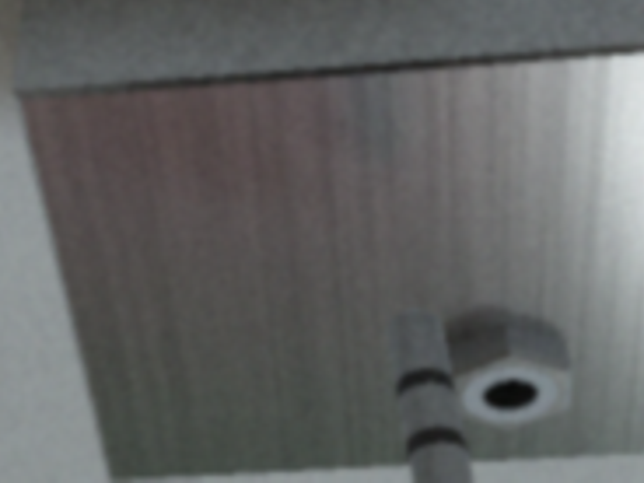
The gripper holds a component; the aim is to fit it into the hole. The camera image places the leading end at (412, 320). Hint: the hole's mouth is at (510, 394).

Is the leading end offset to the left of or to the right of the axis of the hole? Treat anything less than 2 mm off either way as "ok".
Left
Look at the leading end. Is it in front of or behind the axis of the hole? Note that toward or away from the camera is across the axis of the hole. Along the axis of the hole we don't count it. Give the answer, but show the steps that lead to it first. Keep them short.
Leading end at (412, 320), hole at (510, 394)
Gap along the axis ≈ 4.6 mm
Pushed straight in, it lands at (401, 256)
Its miss has a component of 150.9 px toward the viewer
Scale that way ≈ 8.75 px/mm
Offset = 150.9 / 8.75 = 17.2 mm
Final answer: In front
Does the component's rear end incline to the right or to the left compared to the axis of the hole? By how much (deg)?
Right, 1°
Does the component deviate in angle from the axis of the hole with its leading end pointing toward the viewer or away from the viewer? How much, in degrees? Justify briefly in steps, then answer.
If it were straight, the component would be seen about 57° from end-on
It's seen about 57° from end-on
Its rear end leans 57 - 57 = 0°
Final answer: 0°
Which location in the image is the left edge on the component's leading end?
(393, 323)
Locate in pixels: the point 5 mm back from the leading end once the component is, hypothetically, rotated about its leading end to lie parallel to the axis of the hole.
(425, 398)
